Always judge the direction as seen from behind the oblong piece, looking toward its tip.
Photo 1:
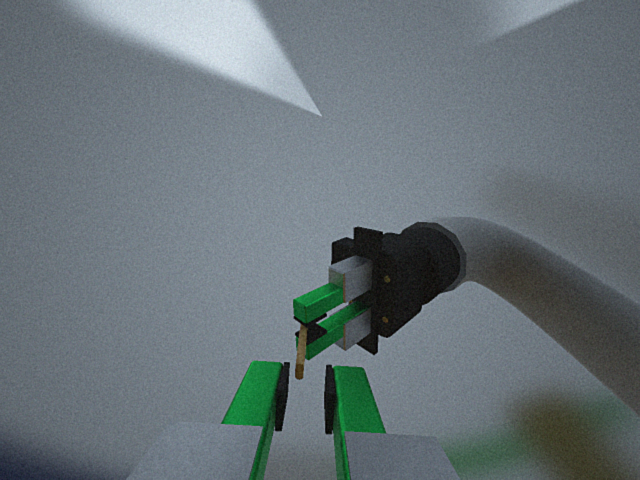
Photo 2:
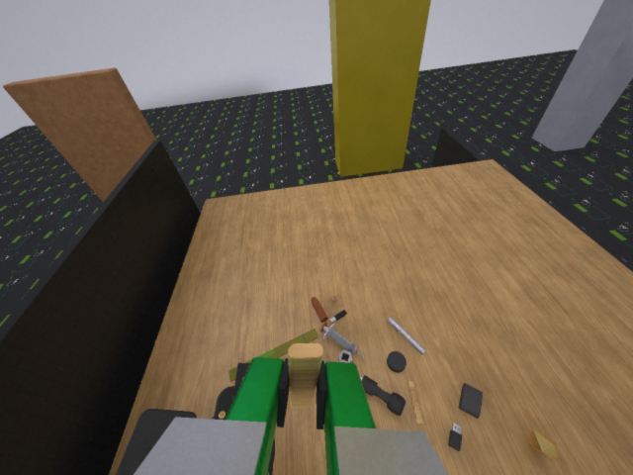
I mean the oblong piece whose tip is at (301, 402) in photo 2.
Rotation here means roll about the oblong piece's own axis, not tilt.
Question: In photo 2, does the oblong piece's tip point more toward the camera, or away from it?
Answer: away

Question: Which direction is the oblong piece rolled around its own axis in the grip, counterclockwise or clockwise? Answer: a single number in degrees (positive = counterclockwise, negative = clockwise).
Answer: 5
